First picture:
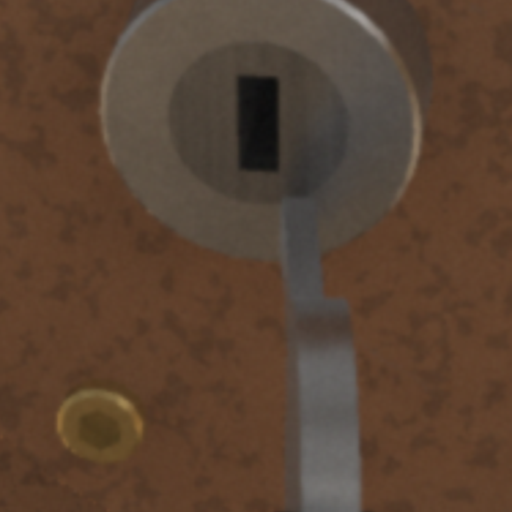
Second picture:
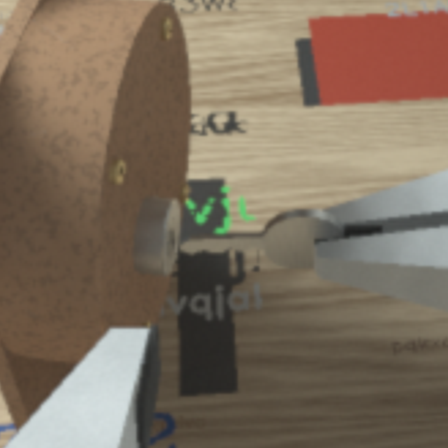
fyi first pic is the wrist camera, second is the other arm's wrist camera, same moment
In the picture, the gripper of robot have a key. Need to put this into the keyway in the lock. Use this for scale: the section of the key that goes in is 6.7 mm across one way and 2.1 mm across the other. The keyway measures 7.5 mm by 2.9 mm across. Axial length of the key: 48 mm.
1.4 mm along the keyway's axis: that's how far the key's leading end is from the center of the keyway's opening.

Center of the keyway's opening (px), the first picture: (258, 123)
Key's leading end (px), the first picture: (296, 219)
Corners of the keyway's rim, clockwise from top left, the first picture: (236, 74), (278, 76), (280, 172), (238, 170)
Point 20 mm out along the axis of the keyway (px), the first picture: (210, 266)
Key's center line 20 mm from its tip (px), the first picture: (308, 367)
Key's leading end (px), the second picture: (180, 245)
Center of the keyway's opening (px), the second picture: (172, 237)
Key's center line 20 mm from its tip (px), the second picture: (248, 242)
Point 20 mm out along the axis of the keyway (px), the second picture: (240, 245)
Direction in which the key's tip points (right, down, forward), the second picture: [-1.00, 0.04, 0.00]
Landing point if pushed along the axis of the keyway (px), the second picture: (175, 244)
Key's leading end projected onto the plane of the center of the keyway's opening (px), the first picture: (299, 210)

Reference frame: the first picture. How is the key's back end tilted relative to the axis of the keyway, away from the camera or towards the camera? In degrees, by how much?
4° towards

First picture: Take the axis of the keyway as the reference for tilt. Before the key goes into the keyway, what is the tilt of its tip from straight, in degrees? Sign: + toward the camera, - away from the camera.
-4°

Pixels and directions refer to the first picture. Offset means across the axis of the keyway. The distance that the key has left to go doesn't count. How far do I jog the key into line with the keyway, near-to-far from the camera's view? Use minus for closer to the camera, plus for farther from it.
-5.6 mm

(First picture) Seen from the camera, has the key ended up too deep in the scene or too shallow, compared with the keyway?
Too deep

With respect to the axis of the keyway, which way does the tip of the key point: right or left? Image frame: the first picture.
Left

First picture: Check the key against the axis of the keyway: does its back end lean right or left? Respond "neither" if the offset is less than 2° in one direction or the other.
Right

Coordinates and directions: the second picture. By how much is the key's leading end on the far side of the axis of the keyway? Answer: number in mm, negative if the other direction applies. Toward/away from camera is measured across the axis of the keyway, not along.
7.0

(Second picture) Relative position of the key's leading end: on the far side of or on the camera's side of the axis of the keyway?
Far side
